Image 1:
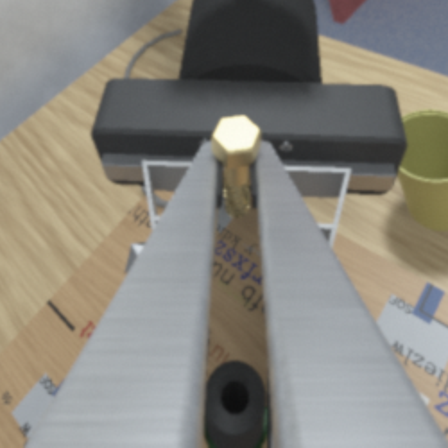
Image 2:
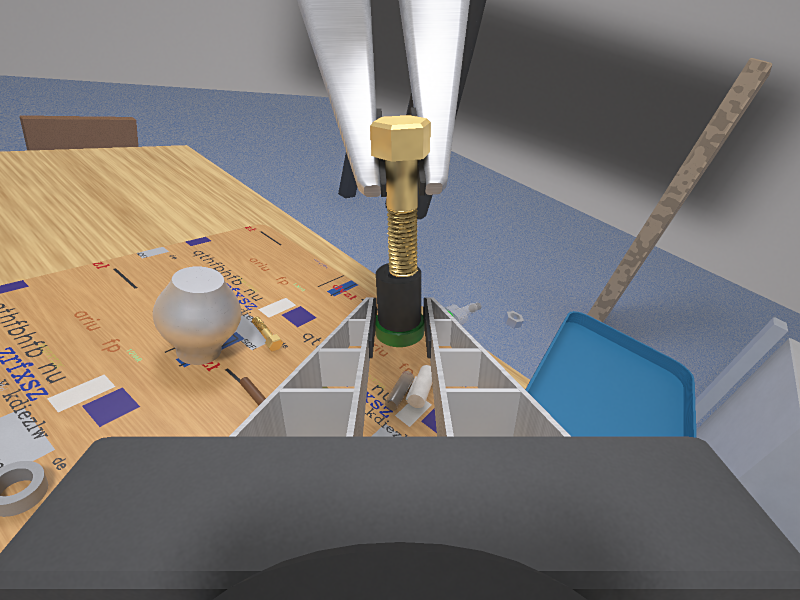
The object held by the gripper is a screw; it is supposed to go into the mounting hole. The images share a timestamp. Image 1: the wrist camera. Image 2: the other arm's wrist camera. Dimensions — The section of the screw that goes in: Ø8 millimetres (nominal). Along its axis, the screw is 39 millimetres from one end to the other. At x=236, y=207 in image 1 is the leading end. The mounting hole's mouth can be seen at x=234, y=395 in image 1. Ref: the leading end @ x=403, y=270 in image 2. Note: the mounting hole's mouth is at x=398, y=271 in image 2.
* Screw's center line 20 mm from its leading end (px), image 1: x=236, y=172
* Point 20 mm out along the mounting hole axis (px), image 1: x=234, y=372
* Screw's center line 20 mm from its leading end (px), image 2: x=401, y=200
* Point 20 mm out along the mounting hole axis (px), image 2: x=397, y=224
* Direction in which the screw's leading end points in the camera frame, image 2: [0.02, 0.84, 0.54]
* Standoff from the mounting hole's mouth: 25.0 mm
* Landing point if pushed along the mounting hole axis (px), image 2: x=404, y=342
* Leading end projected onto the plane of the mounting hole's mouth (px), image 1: x=236, y=245
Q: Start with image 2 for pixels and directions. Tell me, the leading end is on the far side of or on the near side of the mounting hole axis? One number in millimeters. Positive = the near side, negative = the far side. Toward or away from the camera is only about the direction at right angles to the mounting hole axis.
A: 45.0
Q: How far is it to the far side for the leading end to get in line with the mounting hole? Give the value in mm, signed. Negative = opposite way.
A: 45.0
